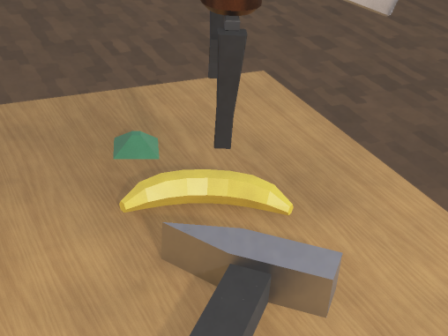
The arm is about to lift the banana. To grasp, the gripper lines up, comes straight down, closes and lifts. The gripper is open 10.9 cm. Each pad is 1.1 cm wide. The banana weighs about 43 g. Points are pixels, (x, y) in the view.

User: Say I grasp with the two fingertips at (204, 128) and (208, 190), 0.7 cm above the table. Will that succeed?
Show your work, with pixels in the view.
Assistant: Way in: a finger hits the banana at (207, 173).
Answer: No
